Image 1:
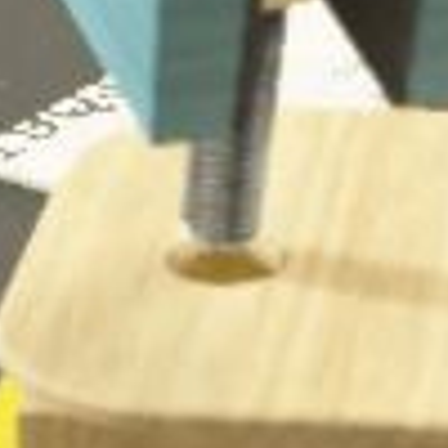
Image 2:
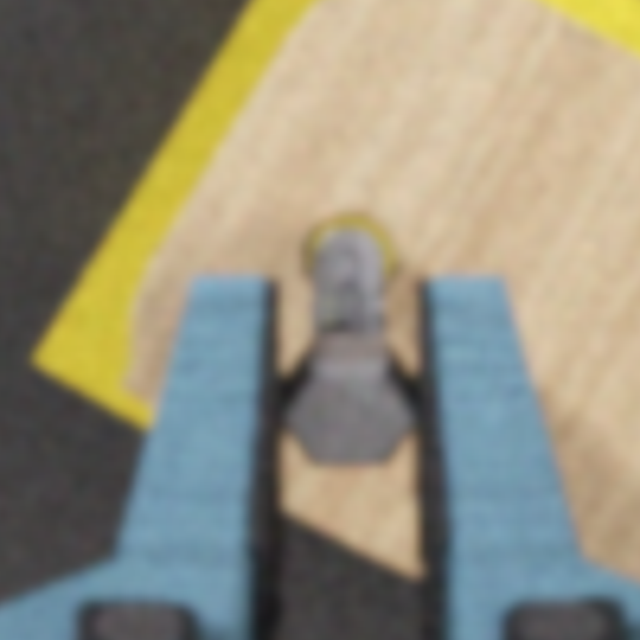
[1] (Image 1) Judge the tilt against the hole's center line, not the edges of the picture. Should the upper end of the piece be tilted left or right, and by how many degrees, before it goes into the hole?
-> Left, 7 degrees

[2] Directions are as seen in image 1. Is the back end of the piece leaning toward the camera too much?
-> Yes

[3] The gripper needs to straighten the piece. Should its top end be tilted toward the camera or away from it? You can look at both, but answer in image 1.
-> away
